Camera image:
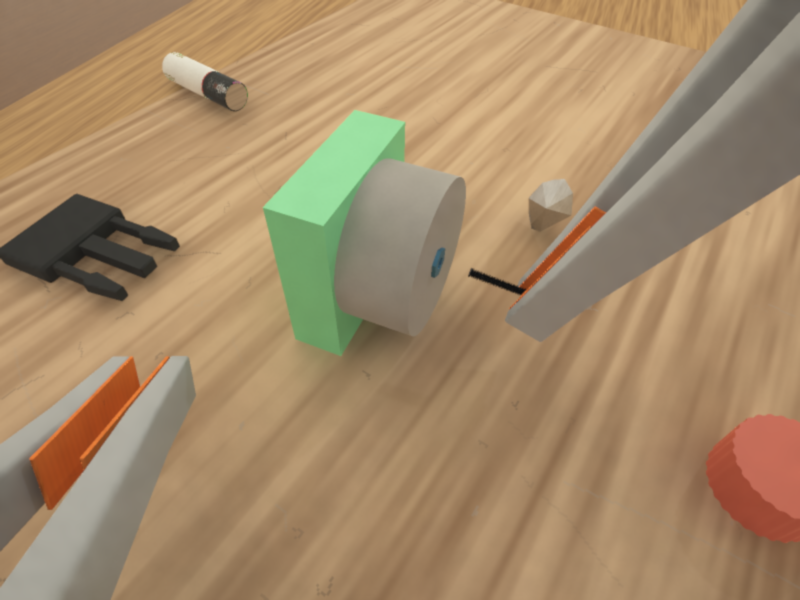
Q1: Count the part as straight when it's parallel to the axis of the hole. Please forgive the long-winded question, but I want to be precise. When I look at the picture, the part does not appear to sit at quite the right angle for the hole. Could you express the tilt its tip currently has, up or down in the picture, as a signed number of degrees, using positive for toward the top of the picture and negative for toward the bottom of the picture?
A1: +4°
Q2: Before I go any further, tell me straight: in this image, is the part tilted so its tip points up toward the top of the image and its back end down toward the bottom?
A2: Yes
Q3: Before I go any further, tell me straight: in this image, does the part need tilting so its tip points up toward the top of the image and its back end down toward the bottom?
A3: No
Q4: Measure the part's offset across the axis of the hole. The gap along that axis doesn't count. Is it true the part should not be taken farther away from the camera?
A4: Yes
